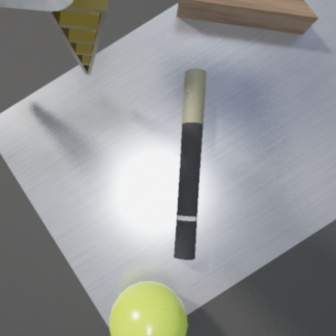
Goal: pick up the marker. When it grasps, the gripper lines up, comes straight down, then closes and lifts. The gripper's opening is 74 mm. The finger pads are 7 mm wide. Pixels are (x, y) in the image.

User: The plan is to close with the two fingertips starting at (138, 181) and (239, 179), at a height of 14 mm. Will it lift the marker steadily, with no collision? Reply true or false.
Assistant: false
